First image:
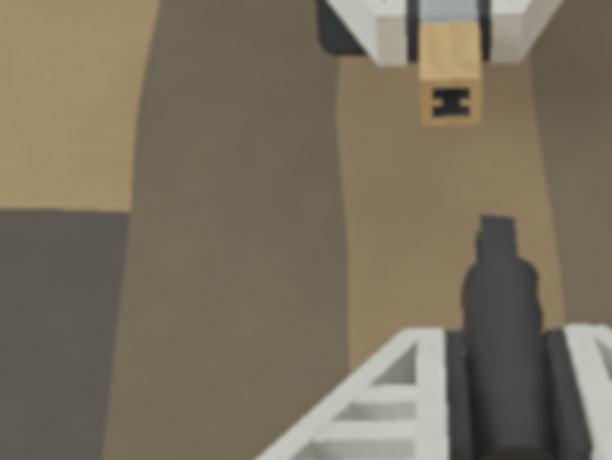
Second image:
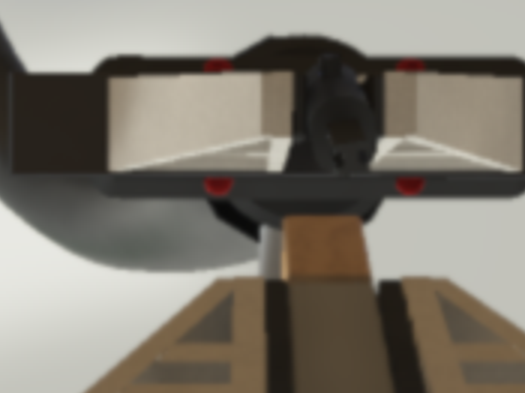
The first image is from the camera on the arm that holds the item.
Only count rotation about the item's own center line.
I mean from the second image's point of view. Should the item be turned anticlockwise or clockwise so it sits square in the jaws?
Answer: clockwise

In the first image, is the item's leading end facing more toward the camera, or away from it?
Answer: away
